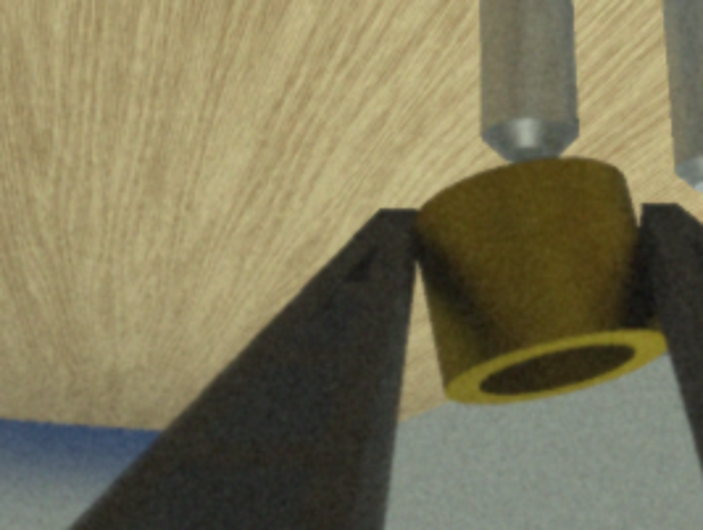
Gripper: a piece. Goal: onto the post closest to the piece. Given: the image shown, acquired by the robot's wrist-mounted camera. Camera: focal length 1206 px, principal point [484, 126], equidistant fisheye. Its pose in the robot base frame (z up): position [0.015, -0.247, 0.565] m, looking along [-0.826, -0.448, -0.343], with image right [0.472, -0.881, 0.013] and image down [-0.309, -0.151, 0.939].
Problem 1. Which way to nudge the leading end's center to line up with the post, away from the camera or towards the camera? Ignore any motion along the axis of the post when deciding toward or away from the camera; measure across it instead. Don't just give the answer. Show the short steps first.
Leading end at [518, 205], post at [530, 155]
Gap along the axis ≈ 4.2 mm
Pushed straight on, it lands at [517, 162]
Its miss has a component of 6.8 px away from the camera
Scale that way ≈ 3.33 px/mm
Offset = 6.8 / 3.33 = 2.0 mm
So: towards
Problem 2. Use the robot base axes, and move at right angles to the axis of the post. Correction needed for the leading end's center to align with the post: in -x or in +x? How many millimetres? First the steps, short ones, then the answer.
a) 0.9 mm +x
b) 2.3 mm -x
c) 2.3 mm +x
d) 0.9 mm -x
Move right ≈ 1.2 mm, along [0.51, -0.86, 0.00]
Move away from the camera ≈ -2.0 mm, along [-0.86, -0.51, 0.00]
x: 1.2 × 0.51 + -2.0 × -0.86 = 2.3 mm
So: c
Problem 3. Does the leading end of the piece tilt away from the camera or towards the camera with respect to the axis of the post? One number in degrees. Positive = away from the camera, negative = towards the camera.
5
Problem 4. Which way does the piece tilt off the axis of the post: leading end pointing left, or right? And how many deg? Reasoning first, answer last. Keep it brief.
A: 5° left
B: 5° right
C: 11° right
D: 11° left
Leading end at [518, 205]
10 mm back along its center line: [541, 303]
If it were straight, that would be at [521, 308]
The difference has a component of 20.8 px right
At about 10.81 px/mm, that's 20.8 / 10.81 = 1.9 mm
Its rear end leans asin(1.9 / 10) = 11° that way, so its leading end points left
So: D
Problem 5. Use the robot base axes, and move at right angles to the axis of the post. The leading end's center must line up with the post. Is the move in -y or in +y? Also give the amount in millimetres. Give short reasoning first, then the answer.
Move right ≈ 1.2 mm, along [0.51, -0.86, 0.00]
Move away from the camera ≈ -2.0 mm, along [-0.86, -0.51, 0.00]
y: 1.2 × -0.86 + -2.0 × -0.51 = 0.0 mm
So: 0.0 mm
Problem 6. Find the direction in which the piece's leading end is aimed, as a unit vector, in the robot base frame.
[-0.18, 0.12, -0.98]
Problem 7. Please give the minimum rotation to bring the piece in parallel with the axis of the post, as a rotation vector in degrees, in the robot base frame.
[-7, -10, 0]
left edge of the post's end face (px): [502, 156]
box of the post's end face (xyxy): [502, 146, 559, 164]
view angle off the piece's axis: 69°
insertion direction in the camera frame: [-0.01, -0.94, 0.34]
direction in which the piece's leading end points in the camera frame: [-0.20, -0.88, 0.43]
